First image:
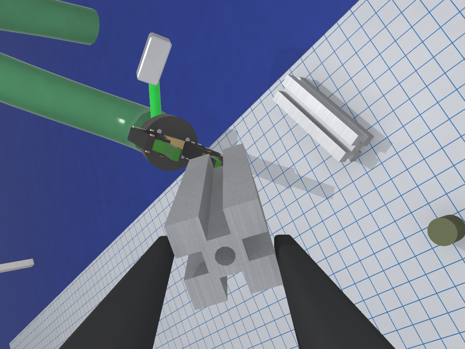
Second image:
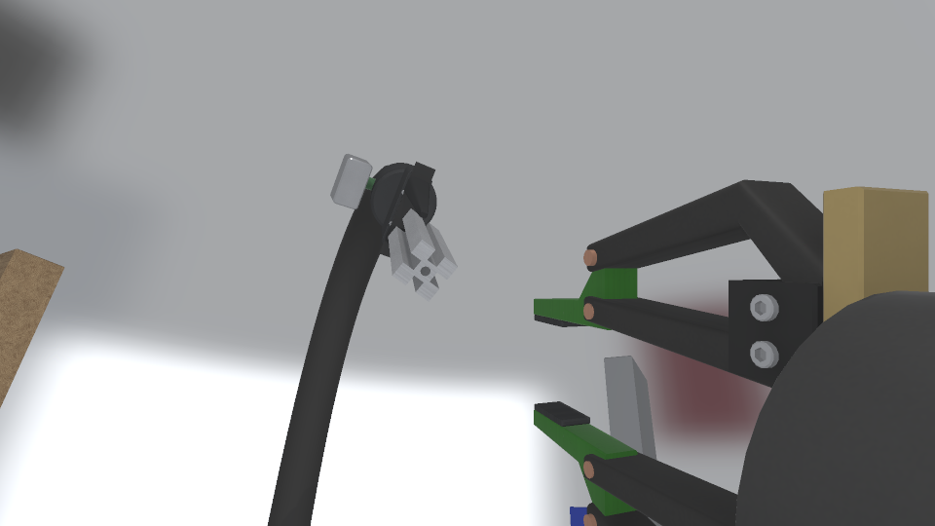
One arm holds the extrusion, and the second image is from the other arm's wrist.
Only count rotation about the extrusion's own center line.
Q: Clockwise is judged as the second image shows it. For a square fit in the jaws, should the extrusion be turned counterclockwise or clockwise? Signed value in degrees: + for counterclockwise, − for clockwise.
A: 17

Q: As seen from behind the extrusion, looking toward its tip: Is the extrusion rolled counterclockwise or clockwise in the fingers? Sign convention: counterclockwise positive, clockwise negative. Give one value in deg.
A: 17

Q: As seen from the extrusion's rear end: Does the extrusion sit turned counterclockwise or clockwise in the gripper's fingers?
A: Counterclockwise
